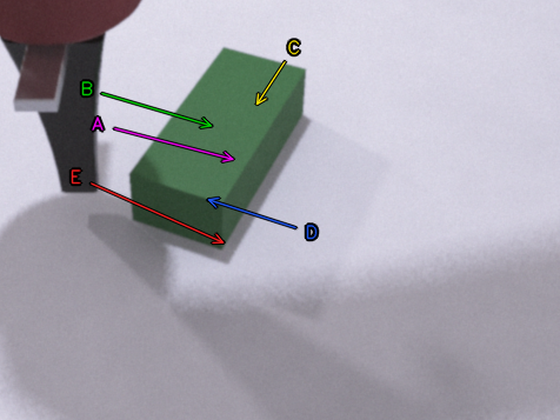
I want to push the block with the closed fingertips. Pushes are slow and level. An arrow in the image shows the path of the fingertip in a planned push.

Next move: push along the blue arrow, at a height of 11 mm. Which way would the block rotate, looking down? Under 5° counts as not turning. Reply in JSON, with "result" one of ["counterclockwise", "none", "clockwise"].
{"result": "clockwise"}
